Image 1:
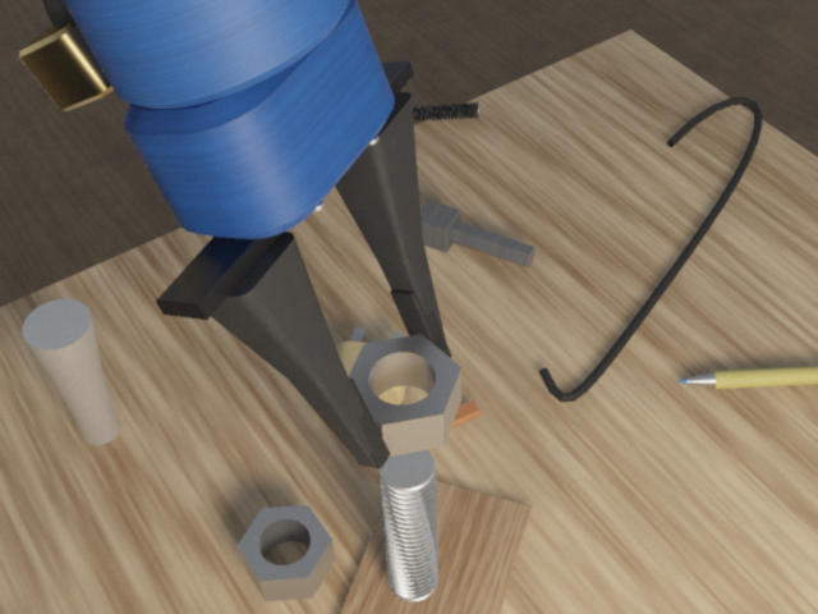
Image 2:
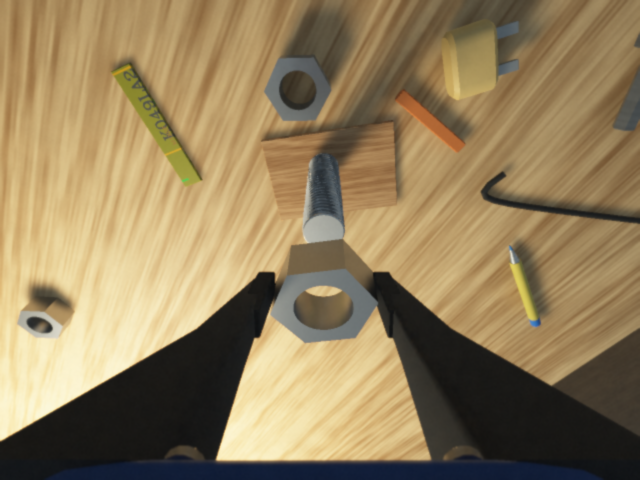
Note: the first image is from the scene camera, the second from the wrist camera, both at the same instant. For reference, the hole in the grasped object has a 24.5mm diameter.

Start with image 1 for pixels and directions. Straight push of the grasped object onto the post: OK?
Yes. It's lined up and straight, so guide it straight on.
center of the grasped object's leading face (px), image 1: (404, 411)
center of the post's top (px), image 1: (407, 465)
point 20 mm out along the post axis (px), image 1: (405, 437)
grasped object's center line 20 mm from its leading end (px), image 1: (402, 378)
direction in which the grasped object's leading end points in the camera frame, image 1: [0.03, 0.67, 0.74]
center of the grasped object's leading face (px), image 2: (323, 276)
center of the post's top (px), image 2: (323, 232)
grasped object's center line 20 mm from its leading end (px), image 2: (323, 308)
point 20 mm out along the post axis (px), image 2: (323, 254)
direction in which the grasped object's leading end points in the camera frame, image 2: [0.00, -0.53, 0.85]
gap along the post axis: 36.9 mm
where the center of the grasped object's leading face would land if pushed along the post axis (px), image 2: (323, 232)
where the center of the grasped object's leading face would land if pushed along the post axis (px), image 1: (407, 465)
